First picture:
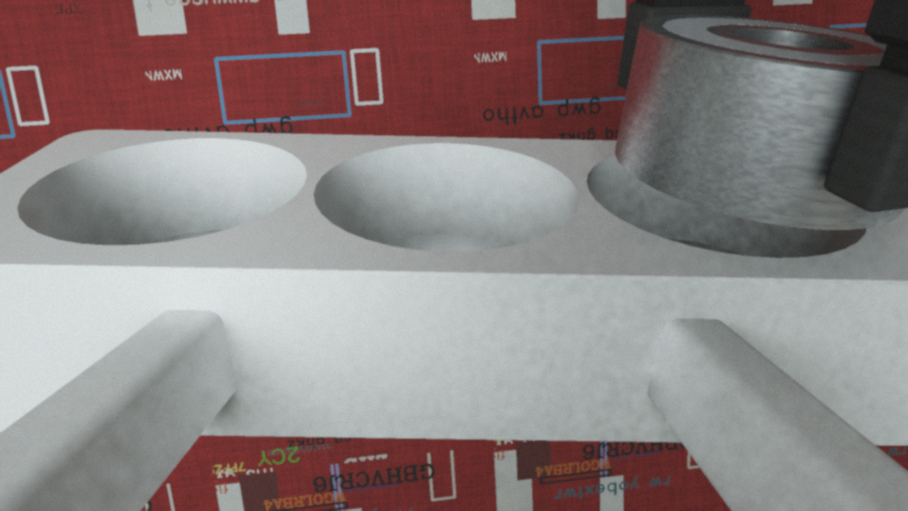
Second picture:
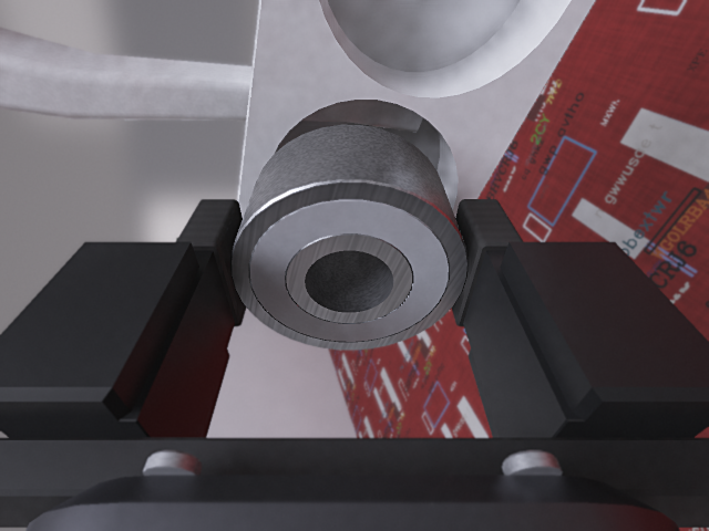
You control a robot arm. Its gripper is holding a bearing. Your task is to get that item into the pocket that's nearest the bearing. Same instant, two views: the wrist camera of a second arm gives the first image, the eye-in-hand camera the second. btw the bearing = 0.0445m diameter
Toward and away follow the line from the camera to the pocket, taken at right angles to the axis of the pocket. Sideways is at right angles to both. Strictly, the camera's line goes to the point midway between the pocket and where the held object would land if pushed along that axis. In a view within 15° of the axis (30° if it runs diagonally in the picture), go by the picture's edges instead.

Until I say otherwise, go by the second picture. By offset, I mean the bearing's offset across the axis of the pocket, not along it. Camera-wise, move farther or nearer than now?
Nearer
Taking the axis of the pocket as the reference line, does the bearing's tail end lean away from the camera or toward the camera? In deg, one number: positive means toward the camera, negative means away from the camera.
-2
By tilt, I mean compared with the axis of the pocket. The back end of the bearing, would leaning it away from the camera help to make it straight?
No
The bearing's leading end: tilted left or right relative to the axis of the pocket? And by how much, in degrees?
0 deg
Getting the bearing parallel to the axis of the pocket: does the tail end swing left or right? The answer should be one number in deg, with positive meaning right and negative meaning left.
0
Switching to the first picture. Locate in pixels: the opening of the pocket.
(718, 193)
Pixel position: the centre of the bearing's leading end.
(749, 169)
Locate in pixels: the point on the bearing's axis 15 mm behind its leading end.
(778, 78)
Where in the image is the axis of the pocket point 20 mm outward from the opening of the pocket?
(747, 77)
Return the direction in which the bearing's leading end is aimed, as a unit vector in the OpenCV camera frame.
[-0.06, 0.87, 0.49]
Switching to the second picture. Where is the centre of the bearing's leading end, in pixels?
(348, 219)
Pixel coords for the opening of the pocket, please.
(361, 198)
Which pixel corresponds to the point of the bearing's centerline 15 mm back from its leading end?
(349, 262)
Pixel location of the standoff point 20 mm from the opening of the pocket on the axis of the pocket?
(365, 250)
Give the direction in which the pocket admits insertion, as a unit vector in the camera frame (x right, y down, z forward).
[0.00, -0.65, 0.76]
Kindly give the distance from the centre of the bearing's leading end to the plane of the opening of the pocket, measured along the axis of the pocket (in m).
0.0054 m
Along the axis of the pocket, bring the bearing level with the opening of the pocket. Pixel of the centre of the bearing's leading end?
(348, 207)
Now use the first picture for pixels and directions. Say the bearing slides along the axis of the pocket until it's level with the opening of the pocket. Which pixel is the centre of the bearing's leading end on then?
(741, 199)
